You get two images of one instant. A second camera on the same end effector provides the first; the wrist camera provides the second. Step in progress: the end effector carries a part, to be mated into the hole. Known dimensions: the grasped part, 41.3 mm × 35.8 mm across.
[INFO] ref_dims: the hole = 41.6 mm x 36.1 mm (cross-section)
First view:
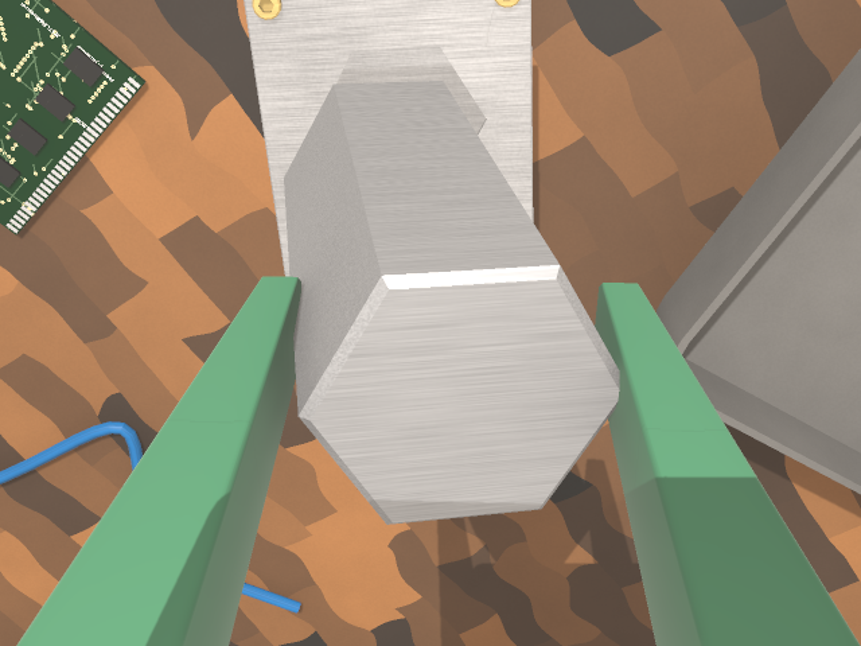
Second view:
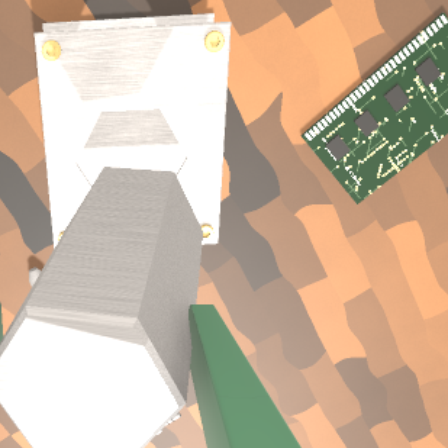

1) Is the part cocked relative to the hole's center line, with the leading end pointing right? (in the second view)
Yes

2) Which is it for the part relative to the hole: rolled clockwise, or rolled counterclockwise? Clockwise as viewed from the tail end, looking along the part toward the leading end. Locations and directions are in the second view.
Clockwise

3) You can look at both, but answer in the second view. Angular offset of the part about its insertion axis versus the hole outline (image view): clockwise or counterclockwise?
clockwise

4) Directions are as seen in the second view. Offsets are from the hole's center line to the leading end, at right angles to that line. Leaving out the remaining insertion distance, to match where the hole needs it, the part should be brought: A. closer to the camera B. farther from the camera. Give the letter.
A

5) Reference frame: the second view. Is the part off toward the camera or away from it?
away
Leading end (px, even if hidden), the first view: [389, 171]
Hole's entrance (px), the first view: [401, 123]
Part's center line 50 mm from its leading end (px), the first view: [426, 280]
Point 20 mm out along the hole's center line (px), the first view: [396, 151]
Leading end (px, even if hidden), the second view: [136, 224]
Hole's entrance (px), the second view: [131, 160]
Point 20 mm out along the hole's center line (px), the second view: [133, 177]
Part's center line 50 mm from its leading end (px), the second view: [109, 303]
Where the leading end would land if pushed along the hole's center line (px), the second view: [130, 176]
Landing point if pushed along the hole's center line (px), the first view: [402, 98]
